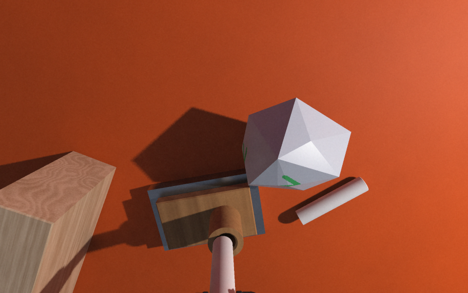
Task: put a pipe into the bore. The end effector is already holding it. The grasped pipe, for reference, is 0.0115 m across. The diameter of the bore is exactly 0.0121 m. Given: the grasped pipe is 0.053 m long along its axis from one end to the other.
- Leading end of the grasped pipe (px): (222, 245)
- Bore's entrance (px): (225, 243)
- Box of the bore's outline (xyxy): [215, 234, 235, 251]
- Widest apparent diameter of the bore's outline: 20 px
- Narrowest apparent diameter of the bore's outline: 17 px
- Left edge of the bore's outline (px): (215, 243)
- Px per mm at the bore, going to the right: 1.7
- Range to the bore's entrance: 16.0 cm
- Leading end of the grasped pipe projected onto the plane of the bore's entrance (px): (222, 243)
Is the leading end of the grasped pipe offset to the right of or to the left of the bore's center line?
Left
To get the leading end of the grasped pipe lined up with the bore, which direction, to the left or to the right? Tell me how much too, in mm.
Right, 2 mm
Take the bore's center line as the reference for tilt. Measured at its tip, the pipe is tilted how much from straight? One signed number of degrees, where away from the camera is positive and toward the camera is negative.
+5°
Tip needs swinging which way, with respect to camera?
Toward the camera.
